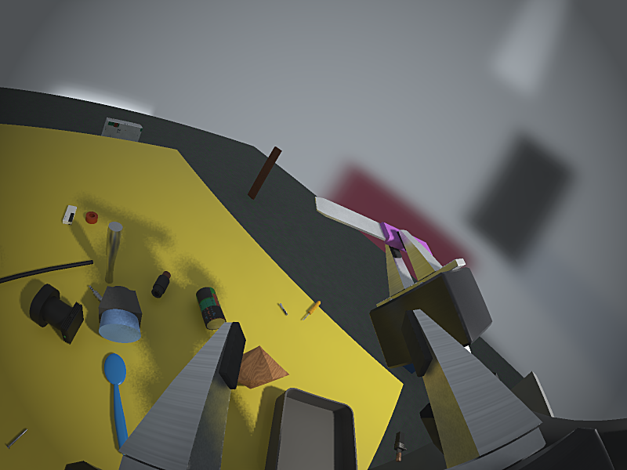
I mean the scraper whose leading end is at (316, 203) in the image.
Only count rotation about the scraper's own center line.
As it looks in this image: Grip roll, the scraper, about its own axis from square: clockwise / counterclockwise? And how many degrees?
10.3 degrees counterclockwise

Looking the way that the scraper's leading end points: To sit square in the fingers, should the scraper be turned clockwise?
No

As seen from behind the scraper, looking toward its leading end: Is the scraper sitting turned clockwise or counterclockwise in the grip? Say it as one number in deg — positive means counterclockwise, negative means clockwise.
-10.3
